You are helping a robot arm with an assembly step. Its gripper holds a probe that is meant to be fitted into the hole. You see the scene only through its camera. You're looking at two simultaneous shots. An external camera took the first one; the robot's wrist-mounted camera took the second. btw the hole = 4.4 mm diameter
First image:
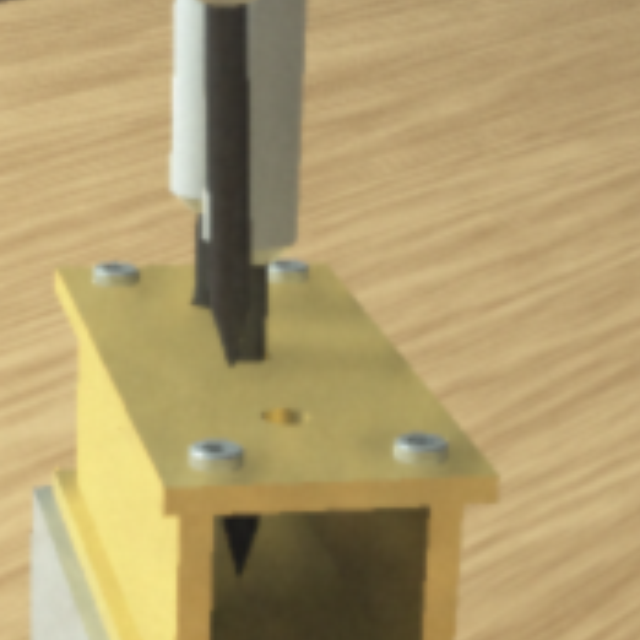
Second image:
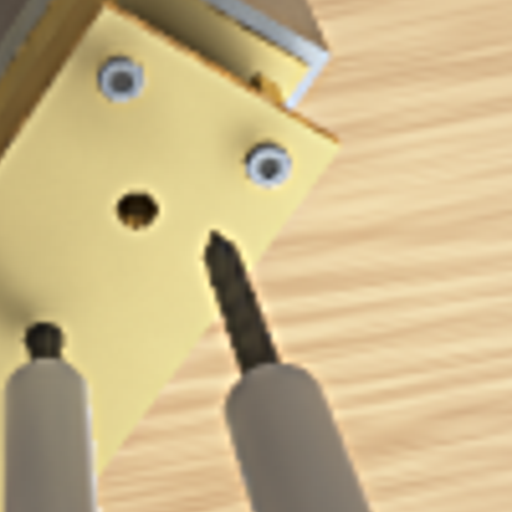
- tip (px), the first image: [231, 366]
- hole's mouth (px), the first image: [285, 416]
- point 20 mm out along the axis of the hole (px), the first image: [294, 199]
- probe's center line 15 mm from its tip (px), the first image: [228, 199]
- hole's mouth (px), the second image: [136, 210]
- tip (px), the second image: [212, 232]
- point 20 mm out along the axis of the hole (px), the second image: [149, 299]
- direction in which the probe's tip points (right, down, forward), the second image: [-0.06, -0.36, 0.93]
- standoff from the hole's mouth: 6 mm
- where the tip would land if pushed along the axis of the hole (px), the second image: [207, 206]
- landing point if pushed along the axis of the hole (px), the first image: [229, 434]
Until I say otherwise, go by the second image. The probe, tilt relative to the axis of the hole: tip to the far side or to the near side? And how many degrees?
1 deg to the near side
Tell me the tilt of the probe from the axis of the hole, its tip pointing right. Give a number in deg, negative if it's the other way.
-3
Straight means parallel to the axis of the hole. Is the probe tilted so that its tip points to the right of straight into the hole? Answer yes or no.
no
